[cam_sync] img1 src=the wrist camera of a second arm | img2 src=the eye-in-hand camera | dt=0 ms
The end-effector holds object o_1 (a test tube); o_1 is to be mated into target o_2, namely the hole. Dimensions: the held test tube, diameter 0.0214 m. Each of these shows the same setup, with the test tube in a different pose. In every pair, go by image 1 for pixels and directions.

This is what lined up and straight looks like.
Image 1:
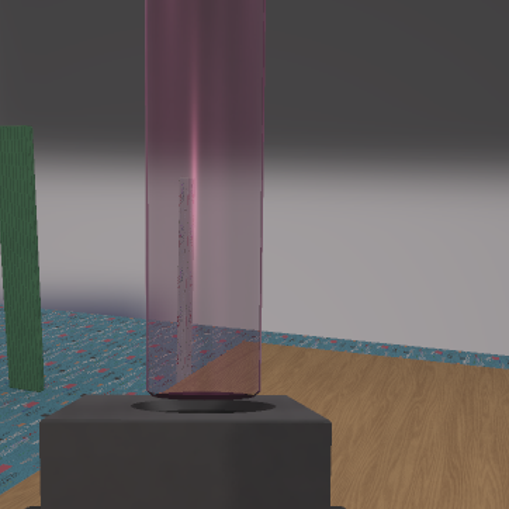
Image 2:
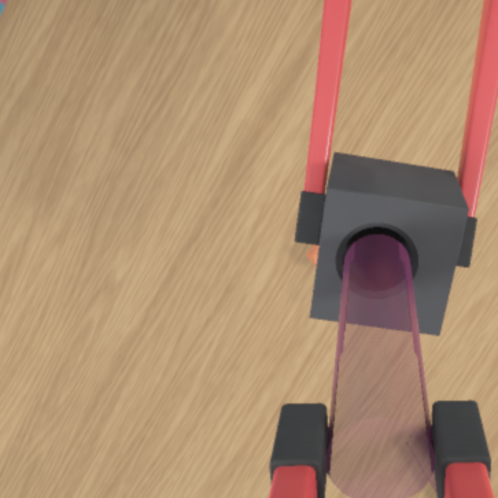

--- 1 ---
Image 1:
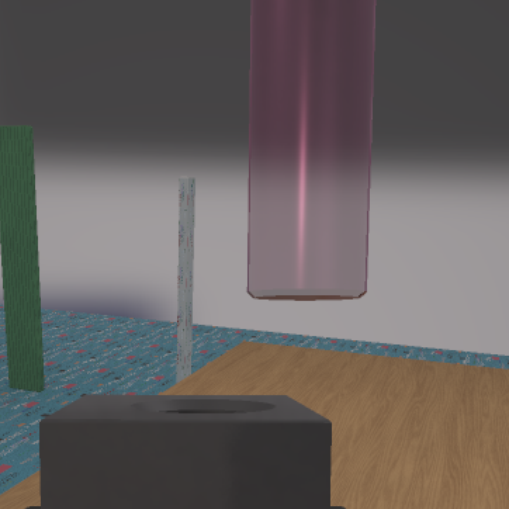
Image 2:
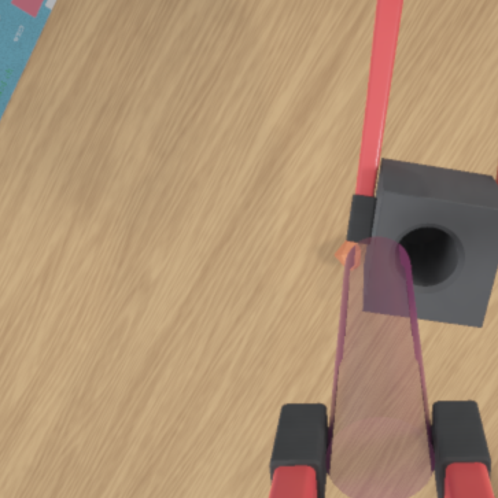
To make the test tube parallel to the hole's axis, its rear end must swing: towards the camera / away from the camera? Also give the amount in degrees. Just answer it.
0°
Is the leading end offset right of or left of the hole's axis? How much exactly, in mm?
Right, 18.6 mm
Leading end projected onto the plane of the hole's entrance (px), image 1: [304, 407]

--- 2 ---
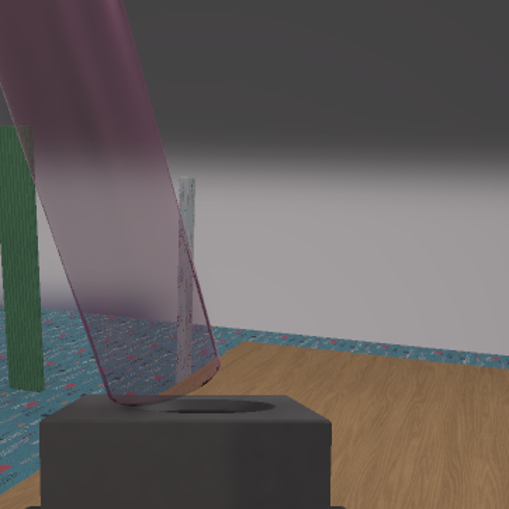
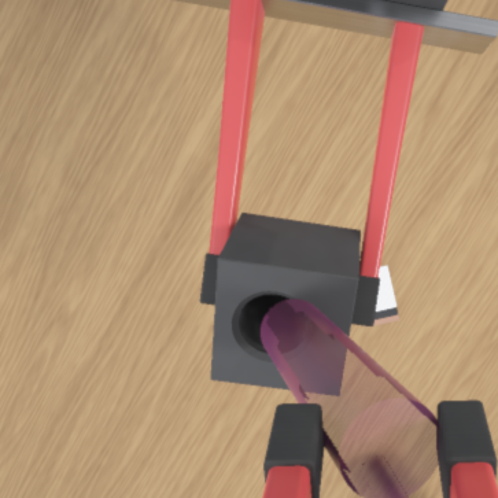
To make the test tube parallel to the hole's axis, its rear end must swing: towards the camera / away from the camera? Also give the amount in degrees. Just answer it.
Away, 17°
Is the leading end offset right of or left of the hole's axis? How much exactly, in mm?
Left, 7.1 mm
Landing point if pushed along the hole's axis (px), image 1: [165, 406]

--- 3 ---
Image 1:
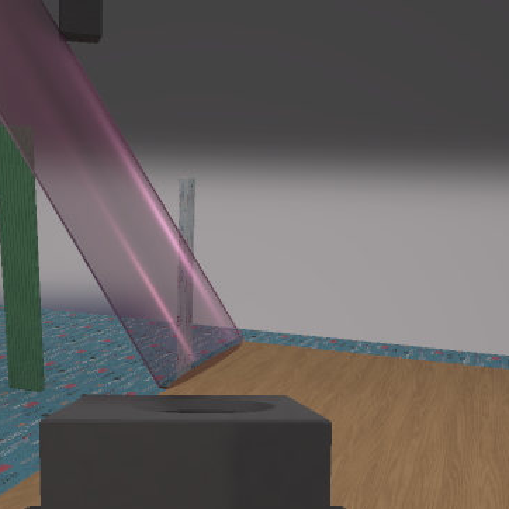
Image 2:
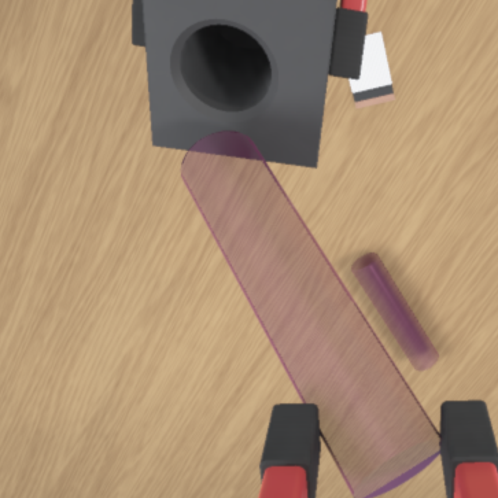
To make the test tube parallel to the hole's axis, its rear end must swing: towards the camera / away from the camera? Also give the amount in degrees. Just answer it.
Towards, 9°
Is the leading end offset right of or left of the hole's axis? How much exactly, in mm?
0.0 mm
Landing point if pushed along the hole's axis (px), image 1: [203, 395]

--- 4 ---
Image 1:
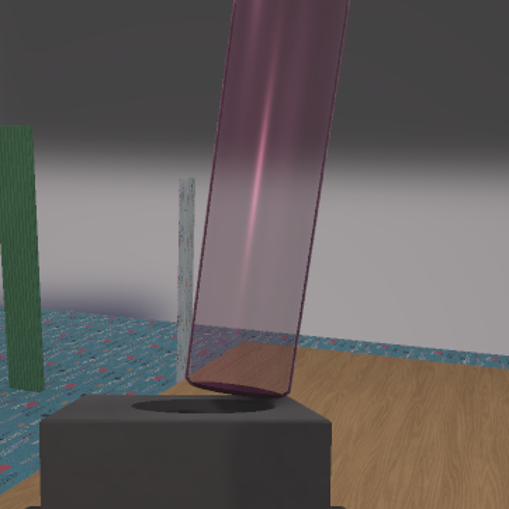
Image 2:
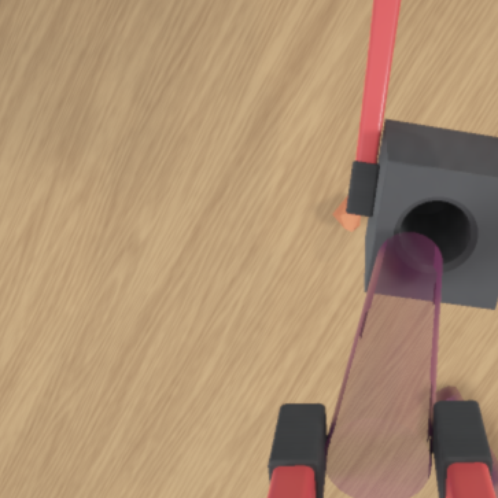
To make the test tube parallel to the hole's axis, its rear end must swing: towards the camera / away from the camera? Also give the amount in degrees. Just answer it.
Away, 2°
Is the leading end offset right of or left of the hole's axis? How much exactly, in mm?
Right, 6.5 mm
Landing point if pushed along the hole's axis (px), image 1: [236, 401]

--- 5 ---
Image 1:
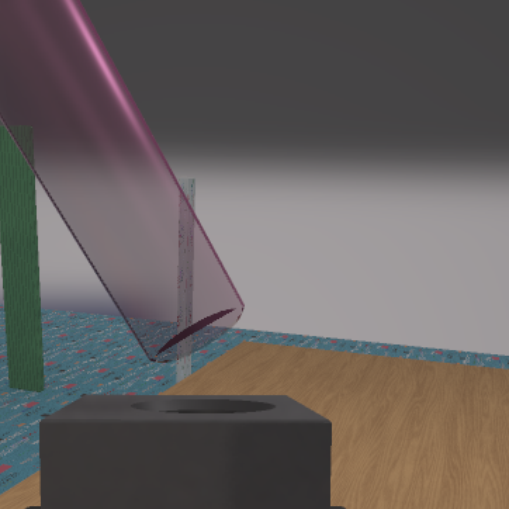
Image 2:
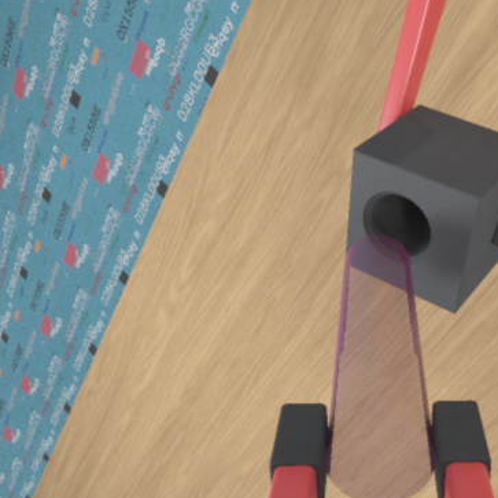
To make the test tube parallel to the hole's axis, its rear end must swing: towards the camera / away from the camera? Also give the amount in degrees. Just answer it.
Away, 17°
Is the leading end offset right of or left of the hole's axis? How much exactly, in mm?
Left, 1.1 mm
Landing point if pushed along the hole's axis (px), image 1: [197, 402]
